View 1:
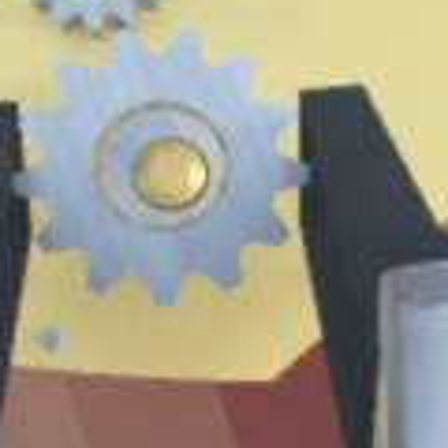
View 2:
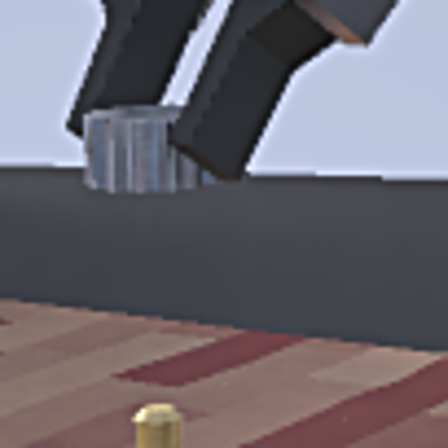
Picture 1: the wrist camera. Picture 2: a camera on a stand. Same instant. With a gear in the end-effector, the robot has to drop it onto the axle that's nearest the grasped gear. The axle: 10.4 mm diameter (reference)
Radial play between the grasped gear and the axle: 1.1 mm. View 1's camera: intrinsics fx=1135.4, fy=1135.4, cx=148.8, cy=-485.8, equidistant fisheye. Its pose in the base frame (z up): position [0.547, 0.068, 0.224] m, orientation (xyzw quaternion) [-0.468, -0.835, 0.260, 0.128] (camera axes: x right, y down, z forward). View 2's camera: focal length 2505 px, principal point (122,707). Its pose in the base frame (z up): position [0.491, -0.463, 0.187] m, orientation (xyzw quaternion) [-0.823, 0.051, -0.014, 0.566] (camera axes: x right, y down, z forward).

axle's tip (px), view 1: (169,173)
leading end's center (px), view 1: (162,167)
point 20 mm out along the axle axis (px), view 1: (166,172)
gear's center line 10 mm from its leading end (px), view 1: (161,166)
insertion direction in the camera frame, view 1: [0.03, 0.55, 0.83]
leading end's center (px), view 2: (150,182)
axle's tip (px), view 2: (158,408)
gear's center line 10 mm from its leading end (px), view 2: (149,133)
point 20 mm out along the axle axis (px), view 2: (155,317)
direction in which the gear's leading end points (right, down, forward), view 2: [0.04, 0.93, 0.36]
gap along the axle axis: 49 mm
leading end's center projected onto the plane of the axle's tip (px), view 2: (157,408)
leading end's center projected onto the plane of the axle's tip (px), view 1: (169,171)
